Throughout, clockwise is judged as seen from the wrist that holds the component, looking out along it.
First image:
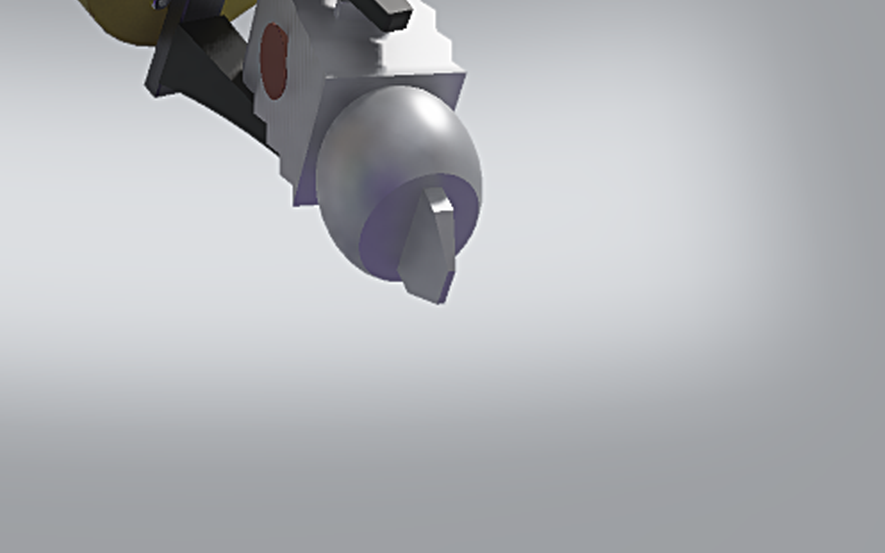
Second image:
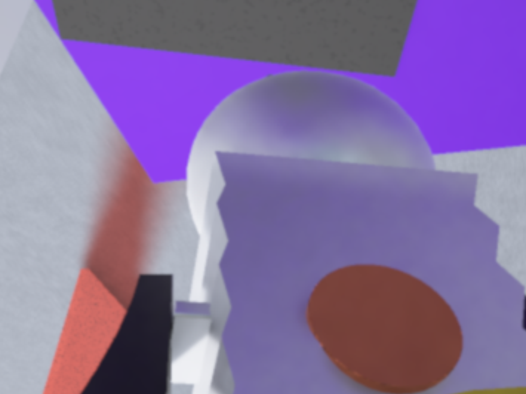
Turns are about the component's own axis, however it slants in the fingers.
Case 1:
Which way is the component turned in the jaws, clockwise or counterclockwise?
clockwise
